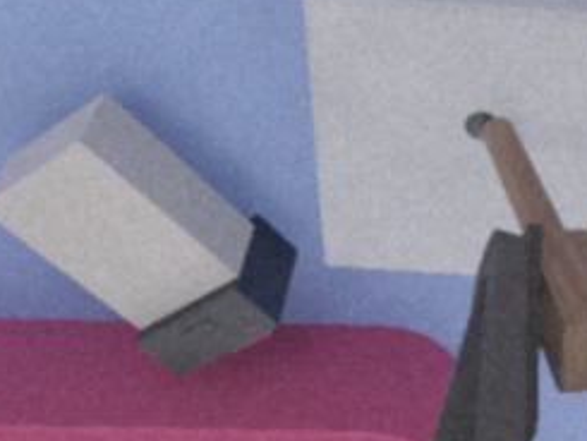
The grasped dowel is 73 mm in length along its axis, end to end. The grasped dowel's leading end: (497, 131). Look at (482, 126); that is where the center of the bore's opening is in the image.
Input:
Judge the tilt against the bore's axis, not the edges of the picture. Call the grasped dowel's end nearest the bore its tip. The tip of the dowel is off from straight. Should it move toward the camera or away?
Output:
toward

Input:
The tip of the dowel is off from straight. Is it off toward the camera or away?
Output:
away
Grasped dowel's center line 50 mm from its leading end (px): (559, 267)
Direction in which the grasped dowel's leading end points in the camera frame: [-0.20, -0.48, 0.85]
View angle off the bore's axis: 36°
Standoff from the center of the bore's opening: 1.9 mm
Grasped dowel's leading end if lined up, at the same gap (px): (481, 132)
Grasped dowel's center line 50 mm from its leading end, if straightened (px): (483, 342)
